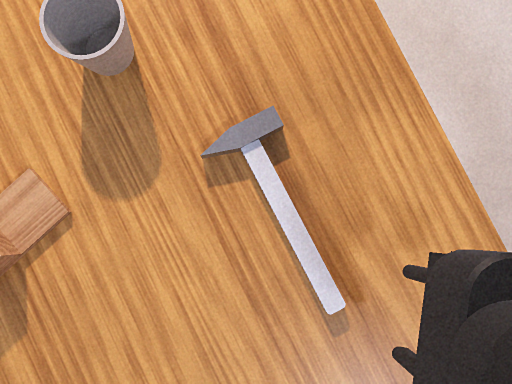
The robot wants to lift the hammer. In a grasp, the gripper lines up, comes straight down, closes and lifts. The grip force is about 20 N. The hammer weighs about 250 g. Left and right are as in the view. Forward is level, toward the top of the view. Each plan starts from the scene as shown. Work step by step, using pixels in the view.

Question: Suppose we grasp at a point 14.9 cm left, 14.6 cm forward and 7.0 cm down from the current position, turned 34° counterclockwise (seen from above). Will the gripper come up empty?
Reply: Open fingertips: [212, 118] and [236, 169]
Their height above the table: 1.4 cm
Way in: clear.
The fingers overlap it by 0.7 cm from their tips.
They meet a corner or a slope.
That's too steep for friction to hold.
Answer: Yes.

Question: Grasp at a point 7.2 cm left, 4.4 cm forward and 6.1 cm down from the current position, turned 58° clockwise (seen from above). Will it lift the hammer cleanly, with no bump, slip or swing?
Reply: Open fingertips: [280, 265] and [334, 241]
Their height above the table: 2.3 cm
Way in: clear.
Between the pads: nothing. They close 0.7 cm short of it.
Answer: No.

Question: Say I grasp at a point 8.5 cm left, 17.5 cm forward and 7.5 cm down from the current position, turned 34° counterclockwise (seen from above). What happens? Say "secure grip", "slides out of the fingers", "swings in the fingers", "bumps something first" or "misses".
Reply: Open fingertips: [279, 89] and [303, 139]
Their height above the table: 0.9 cm
Way in: clear.
Between the pads: nothing. They close 0.5 cm to the side of it.
Answer: misses
